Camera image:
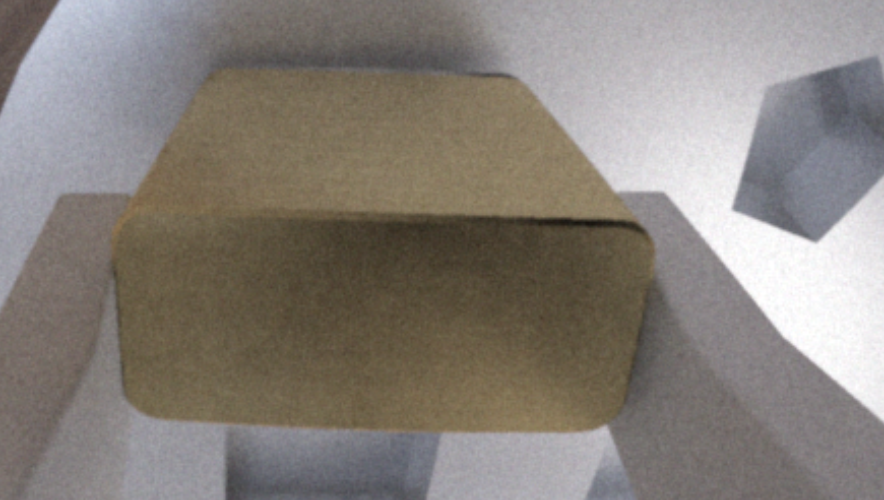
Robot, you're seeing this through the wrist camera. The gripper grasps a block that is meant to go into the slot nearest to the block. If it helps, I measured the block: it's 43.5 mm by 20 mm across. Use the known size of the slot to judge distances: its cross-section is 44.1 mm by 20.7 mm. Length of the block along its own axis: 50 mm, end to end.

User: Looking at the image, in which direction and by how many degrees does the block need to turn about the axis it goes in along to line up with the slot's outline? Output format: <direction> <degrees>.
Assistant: clockwise 1.6
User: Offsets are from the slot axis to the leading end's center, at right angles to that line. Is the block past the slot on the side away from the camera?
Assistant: No
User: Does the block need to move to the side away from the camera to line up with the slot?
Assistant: Yes
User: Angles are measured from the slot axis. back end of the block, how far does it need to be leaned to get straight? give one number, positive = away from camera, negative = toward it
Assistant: +11.1°
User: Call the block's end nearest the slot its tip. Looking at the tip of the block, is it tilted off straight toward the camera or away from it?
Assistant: Away
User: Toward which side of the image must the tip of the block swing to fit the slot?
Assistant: Left
